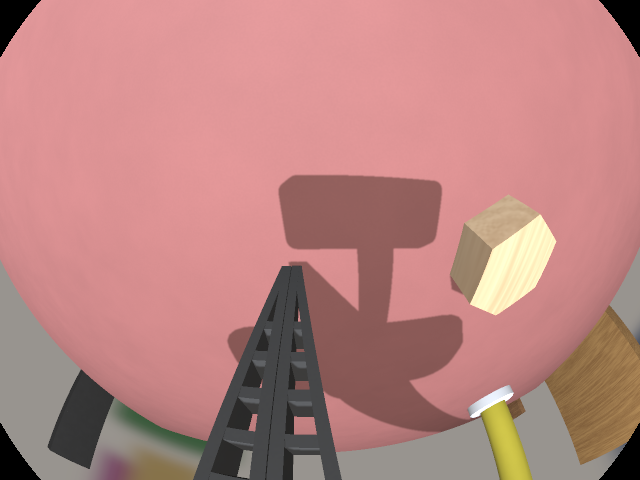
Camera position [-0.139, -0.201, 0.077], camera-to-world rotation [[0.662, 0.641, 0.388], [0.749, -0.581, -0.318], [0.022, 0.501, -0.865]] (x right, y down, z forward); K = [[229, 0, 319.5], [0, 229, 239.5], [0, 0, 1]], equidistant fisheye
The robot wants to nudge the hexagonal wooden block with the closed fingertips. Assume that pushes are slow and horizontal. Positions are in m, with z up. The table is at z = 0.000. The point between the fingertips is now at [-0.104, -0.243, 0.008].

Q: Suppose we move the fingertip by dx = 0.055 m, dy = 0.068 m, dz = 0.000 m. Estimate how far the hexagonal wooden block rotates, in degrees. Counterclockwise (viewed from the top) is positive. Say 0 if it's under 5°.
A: 0

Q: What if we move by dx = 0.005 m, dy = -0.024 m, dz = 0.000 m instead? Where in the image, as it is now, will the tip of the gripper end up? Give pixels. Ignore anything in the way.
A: [263, 306]
